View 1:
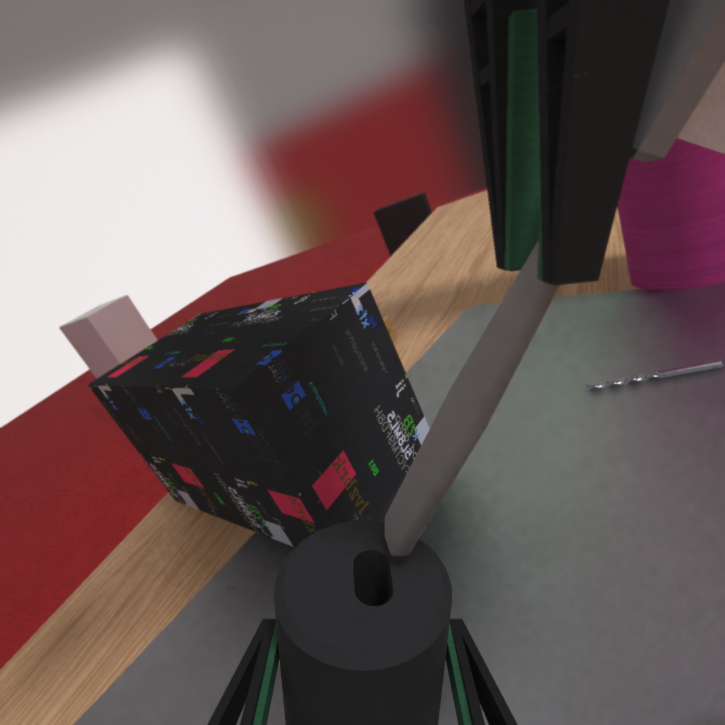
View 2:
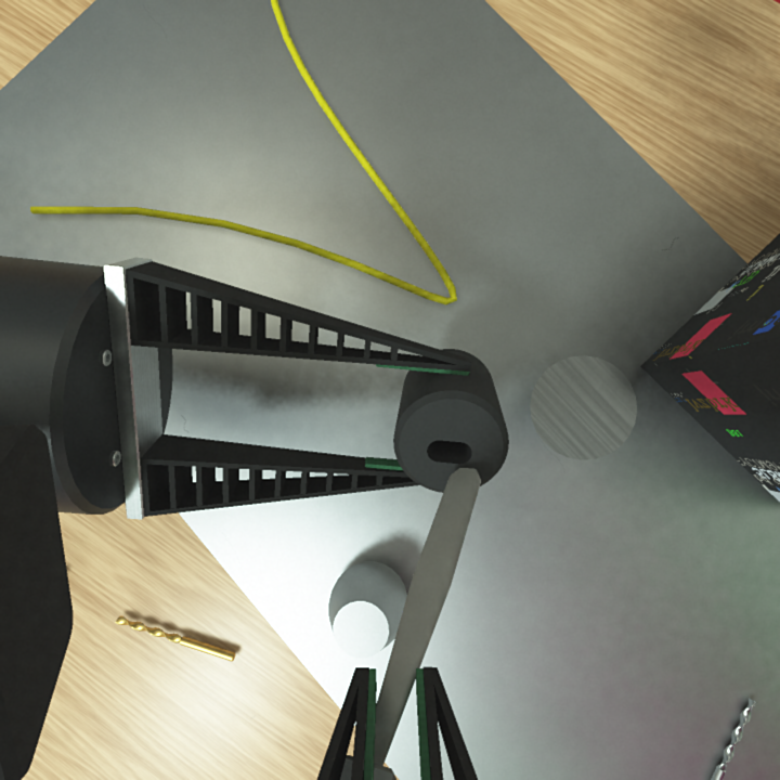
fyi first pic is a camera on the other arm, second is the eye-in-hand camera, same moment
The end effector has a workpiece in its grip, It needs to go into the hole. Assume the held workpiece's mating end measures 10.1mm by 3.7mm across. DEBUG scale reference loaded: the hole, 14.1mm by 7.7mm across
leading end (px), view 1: (391, 543)
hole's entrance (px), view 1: (372, 576)
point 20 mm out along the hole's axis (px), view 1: (374, 497)
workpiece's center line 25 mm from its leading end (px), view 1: (433, 469)
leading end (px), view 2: (467, 470)
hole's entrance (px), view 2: (449, 452)
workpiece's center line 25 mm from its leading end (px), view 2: (447, 531)
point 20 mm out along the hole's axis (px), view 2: (450, 485)
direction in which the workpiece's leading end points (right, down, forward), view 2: [0.34, -0.55, 0.77]
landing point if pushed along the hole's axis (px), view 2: (467, 466)
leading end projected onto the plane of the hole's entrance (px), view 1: (391, 552)

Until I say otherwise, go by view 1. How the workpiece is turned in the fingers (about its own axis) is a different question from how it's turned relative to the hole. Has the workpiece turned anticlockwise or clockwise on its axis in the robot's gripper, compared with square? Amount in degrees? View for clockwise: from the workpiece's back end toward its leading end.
14 degrees anticlockwise

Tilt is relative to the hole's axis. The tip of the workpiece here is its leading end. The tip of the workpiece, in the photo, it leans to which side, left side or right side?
left

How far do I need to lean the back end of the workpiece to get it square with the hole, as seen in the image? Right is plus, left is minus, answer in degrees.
-16°

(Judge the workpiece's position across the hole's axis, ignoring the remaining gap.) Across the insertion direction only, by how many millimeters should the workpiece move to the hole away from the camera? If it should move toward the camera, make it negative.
-6.6 mm

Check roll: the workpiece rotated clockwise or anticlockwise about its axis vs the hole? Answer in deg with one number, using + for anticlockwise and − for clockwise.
14

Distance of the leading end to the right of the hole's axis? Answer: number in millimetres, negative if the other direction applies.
3.8

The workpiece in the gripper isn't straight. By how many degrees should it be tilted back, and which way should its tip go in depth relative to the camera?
13°, tip toward the camera

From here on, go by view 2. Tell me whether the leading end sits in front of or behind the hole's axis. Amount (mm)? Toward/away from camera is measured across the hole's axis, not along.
5.5 mm behind

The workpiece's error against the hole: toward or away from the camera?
Away
